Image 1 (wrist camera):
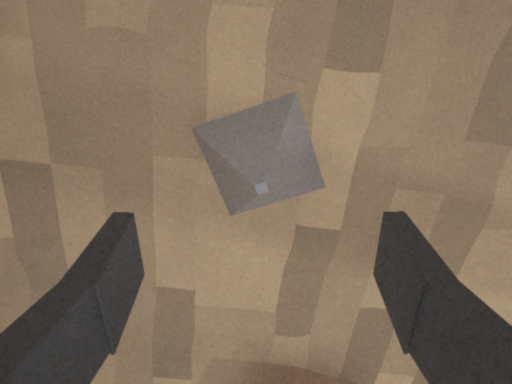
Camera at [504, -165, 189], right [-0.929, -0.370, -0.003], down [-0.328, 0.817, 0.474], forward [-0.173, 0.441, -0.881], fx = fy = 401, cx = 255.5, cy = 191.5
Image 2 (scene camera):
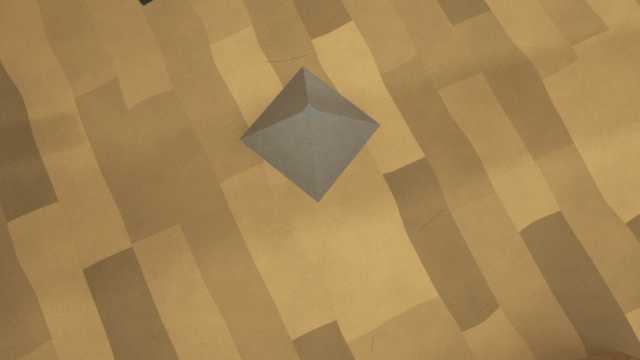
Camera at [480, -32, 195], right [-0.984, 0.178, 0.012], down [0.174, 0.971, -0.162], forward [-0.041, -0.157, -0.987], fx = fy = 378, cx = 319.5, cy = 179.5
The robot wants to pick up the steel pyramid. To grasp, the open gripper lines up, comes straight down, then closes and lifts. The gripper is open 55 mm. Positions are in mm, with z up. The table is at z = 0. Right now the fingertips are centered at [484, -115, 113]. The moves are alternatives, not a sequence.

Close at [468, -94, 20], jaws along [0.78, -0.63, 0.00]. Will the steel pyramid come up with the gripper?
No.

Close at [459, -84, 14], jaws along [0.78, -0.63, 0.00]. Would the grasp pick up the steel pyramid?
No
